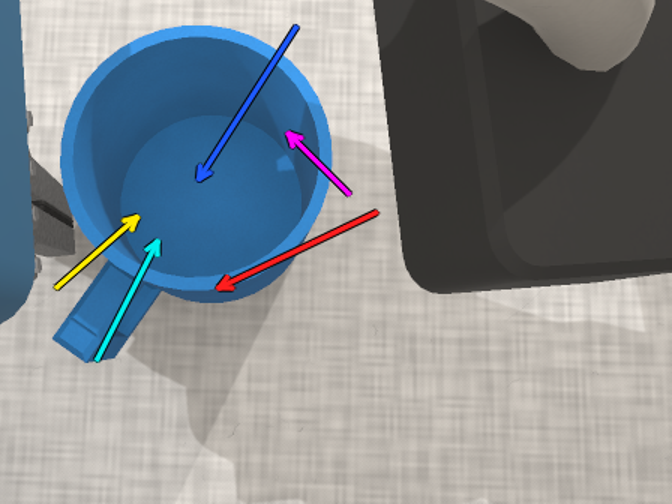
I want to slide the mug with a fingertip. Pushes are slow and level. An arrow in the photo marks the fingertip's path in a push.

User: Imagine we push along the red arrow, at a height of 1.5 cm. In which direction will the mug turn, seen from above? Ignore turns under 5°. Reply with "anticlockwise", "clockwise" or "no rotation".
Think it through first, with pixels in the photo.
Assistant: The push goes from [376, 212] to [219, 287].
In the photo, it goes mostly left.
The center of mass is at [196, 201]. Projected to the push's height, it's at [199, 210].
The push's line passes below the center of mass.
Pushing left, below the center of mass, turns it clockwise.
Answer: clockwise
